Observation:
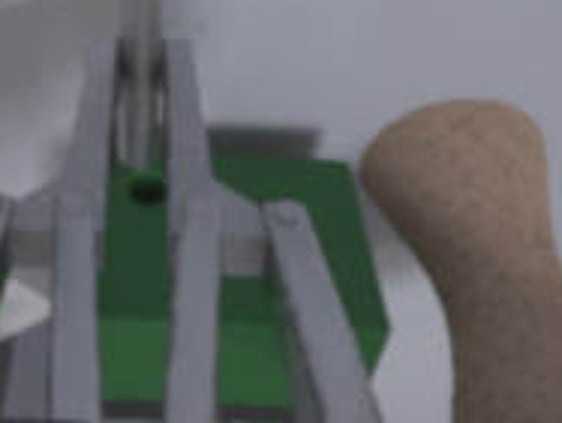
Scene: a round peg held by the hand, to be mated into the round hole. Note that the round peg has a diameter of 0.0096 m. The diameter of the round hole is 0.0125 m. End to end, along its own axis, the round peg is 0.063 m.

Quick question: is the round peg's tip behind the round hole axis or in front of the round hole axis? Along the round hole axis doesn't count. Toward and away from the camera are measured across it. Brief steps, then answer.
Tip at (138, 155), round hole at (147, 187)
Gap along the axis ≈ 27.0 mm
Pushed straight in, it lands at (136, 219)
Its miss has a component of 32.7 px toward the viewer
Scale that way ≈ 2.8 px/mm
Offset = 32.7 / 2.8 = 11.7 mm
=> In front
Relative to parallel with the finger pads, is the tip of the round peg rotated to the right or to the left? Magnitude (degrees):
0 deg
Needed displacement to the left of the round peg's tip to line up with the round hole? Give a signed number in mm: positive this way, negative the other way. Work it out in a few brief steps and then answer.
Tip at (138, 155), round hole at (147, 187)
Gap along the axis ≈ 27.0 mm
Pushed straight in, it lands at (136, 219)
Its miss has a component of 10.2 px to the left
Scale that way ≈ 3.45 px/mm
Offset = 10.2 / 3.45 = 3.0 mm
=> -3.0
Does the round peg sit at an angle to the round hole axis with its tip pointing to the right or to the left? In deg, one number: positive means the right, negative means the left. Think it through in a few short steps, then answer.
Tip at (138, 155)
50 mm back along its center line: (143, 1)
If it were straight, that would be at (143, 3)
The difference has a component of 0.4 px to the left
At about 4.48 px/mm, that's 0.4 / 4.48 = 0.1 mm
Its back end leans asin(0.1 / 50) = 0° that way
=> 0
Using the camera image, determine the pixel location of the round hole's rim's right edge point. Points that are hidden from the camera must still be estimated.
(168, 188)
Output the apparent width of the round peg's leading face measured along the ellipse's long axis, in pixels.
36 px
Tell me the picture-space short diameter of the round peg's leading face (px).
27 px
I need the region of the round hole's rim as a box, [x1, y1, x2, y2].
[126, 170, 168, 204]
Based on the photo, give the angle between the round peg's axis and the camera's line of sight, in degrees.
42 deg
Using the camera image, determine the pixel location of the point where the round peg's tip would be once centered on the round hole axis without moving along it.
(150, 123)
